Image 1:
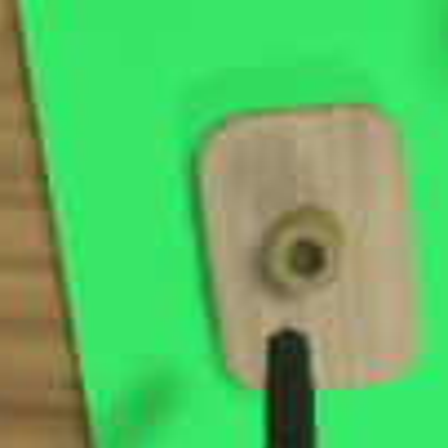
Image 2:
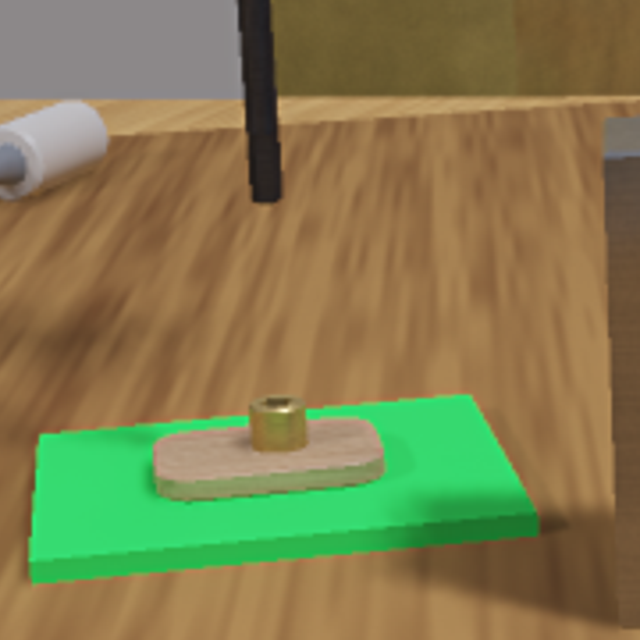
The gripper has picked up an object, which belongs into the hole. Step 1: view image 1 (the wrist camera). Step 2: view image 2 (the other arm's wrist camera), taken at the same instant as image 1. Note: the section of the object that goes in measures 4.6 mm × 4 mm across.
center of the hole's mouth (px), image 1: (305, 258)
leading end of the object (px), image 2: (267, 200)
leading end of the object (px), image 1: (287, 347)
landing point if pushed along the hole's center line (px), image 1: (304, 250)
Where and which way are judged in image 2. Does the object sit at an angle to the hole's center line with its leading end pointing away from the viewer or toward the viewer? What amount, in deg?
away, 4.1 deg
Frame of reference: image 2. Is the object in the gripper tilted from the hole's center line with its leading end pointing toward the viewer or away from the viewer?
away
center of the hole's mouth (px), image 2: (276, 402)
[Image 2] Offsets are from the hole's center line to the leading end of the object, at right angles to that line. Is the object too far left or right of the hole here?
right
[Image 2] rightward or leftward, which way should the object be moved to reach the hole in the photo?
leftward
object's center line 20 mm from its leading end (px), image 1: (289, 428)
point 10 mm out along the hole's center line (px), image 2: (271, 335)
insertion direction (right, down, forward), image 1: [0.07, -0.44, 0.89]
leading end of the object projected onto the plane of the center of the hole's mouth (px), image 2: (282, 401)
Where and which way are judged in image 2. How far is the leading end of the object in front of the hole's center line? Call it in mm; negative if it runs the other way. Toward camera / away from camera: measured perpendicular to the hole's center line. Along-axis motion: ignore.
0.0
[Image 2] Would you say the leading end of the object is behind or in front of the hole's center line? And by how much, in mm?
0.0 mm
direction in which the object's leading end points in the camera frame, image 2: [0.07, 0.93, 0.37]
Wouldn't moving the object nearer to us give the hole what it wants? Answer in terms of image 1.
No
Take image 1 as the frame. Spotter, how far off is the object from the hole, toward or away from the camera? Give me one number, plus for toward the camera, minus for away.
+0.9 mm
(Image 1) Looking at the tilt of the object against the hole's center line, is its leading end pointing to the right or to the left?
left
